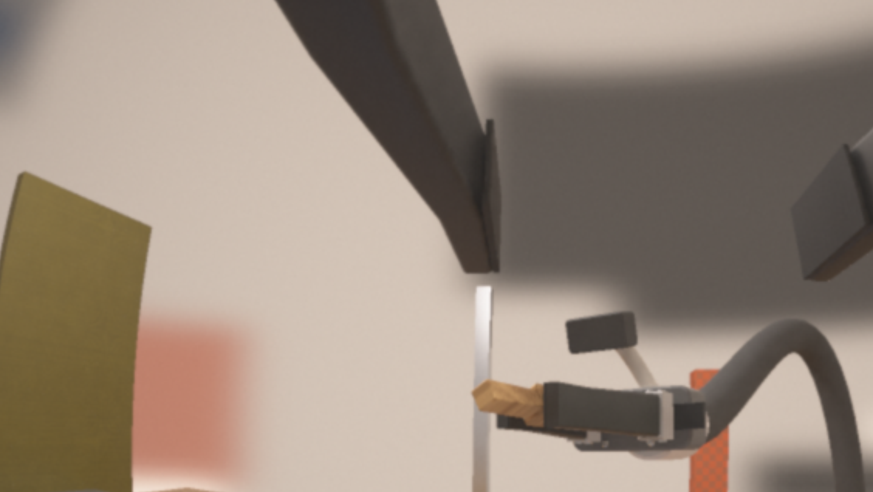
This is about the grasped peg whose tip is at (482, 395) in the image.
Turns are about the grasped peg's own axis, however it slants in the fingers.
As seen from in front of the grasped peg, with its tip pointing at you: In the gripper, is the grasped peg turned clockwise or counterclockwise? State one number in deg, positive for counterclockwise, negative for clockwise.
30
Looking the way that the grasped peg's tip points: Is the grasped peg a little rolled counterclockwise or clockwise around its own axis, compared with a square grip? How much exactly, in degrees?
30° clockwise
